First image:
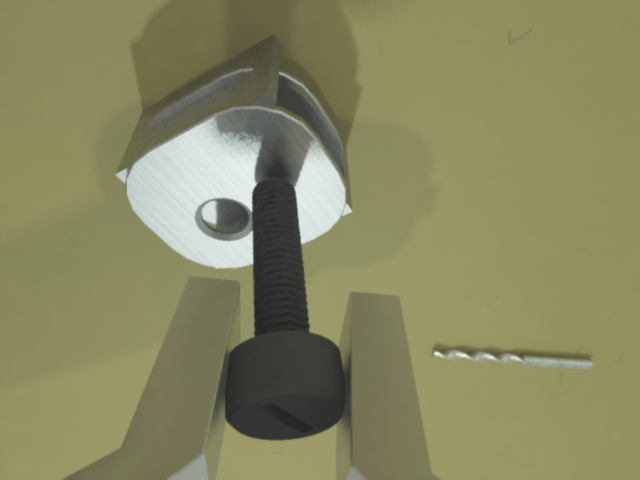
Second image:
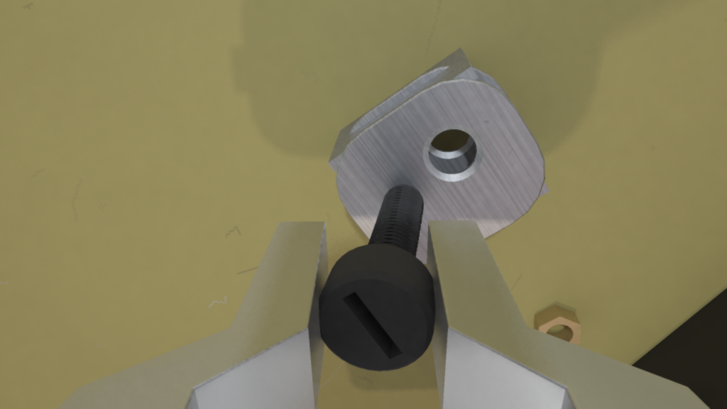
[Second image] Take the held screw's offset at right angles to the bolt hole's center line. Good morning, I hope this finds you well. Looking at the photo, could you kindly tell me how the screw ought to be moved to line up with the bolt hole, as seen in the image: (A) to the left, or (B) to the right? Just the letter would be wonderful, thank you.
B
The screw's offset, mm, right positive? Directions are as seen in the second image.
-12.5 mm
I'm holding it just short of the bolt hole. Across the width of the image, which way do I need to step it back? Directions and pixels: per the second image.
To the right.
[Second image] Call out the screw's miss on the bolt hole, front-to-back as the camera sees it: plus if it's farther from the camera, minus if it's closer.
+10.3 mm
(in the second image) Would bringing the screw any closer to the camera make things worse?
No
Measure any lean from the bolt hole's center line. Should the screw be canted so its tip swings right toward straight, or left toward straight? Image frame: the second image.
Left
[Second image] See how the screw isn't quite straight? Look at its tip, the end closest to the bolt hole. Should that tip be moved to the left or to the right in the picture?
Left
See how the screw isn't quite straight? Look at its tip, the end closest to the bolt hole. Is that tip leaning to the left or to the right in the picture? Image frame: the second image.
Right
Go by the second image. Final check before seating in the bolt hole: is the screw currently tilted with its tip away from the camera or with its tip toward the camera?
It is tilted with its tip 3.0° away from the camera.
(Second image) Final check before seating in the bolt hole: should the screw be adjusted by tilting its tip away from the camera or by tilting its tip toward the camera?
It should be adjusted by tilting its tip 3.0° toward the camera.
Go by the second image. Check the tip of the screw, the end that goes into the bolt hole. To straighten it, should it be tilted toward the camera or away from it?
Toward the camera
